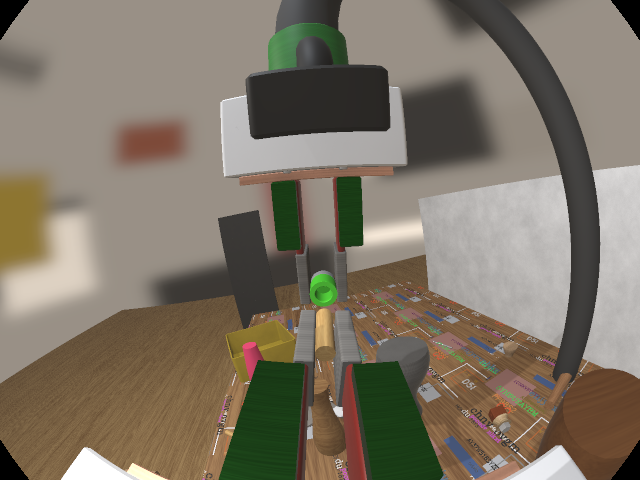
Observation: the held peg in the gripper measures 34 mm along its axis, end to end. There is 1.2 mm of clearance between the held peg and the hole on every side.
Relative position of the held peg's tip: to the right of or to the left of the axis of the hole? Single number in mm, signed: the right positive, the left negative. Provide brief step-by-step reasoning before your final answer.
Tip at (324, 315), hole at (323, 294)
Gap along the axis ≈ 28.3 mm
Pushed straight in, it lands at (323, 294)
Its miss has a component of 0.0 px to the right
Scale that way ≈ 1.49 px/mm
Offset = 0.0 / 1.49 = 0.0 mm
Final answer: 0.0
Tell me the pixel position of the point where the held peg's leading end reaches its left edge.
(316, 315)
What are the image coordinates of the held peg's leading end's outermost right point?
(332, 315)
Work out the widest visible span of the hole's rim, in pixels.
17 px
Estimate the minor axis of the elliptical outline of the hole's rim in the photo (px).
15 px
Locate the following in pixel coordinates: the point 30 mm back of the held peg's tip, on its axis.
(325, 348)
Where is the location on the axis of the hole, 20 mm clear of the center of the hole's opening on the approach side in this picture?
(324, 308)
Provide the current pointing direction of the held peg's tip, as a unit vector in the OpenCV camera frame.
[0.00, -0.20, 0.98]
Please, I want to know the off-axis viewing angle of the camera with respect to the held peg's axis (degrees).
30 degrees
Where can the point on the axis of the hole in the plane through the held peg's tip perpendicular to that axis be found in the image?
(324, 315)
